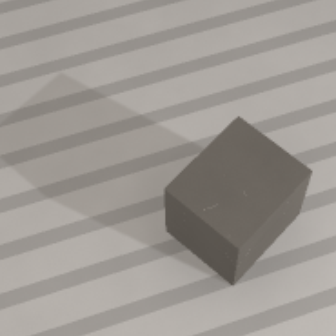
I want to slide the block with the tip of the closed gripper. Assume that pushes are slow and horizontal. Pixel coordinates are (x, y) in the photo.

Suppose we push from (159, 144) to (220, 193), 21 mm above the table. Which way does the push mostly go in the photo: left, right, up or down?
right

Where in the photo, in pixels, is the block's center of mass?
(235, 202)

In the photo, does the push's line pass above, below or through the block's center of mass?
Through it

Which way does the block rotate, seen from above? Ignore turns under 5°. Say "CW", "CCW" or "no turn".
no turn
